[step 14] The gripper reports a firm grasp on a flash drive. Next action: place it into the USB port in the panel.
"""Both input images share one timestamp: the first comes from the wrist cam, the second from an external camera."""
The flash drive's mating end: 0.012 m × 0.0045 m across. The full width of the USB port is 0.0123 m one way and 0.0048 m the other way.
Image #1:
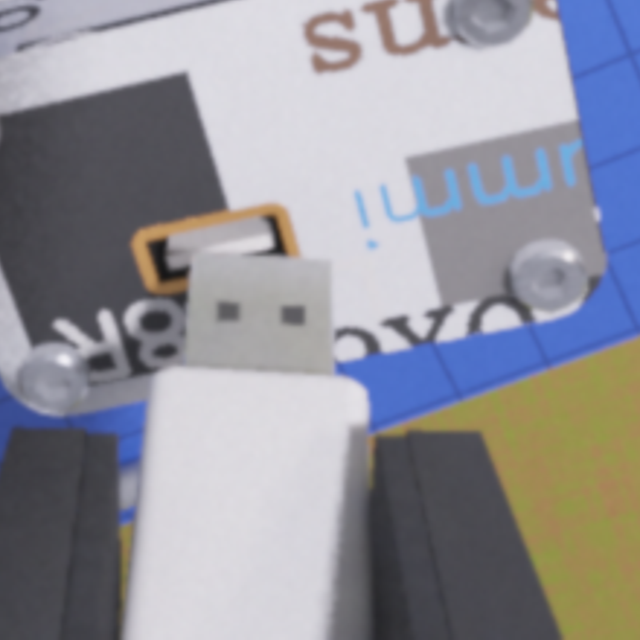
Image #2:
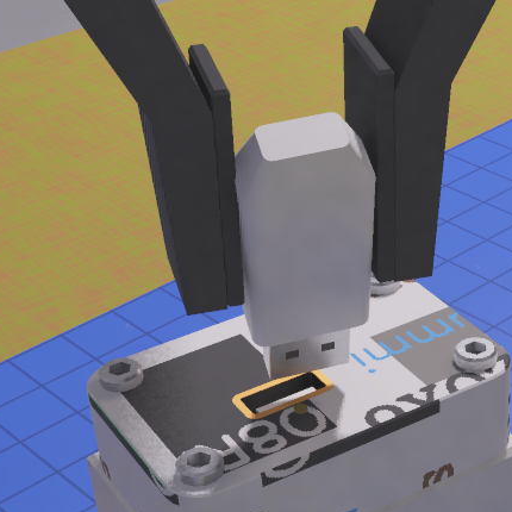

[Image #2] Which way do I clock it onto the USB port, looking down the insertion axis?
Counterclockwise
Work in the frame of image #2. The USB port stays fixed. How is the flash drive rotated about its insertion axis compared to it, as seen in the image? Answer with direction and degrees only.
clockwise 16 degrees
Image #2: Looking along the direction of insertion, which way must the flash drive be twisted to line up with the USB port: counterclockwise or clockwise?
counterclockwise
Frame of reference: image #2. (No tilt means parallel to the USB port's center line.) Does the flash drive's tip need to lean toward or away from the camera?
It needs to lean toward the camera.
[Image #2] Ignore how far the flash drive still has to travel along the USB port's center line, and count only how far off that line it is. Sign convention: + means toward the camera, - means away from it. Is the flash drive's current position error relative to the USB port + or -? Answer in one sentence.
The error is -.
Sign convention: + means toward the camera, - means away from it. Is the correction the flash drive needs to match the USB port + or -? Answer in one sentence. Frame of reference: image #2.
The correction is +.
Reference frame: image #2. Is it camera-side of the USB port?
No.
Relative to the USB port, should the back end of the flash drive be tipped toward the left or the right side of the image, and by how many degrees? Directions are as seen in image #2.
Toward the left side, 2 degrees
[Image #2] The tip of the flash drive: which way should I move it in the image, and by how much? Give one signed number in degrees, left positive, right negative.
-2°
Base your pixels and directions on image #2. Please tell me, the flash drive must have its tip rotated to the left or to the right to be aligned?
To the right.
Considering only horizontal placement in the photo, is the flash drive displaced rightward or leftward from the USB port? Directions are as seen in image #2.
It's displaced rightward.
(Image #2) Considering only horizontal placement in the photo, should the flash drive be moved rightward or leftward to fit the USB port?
It should be moved leftward.
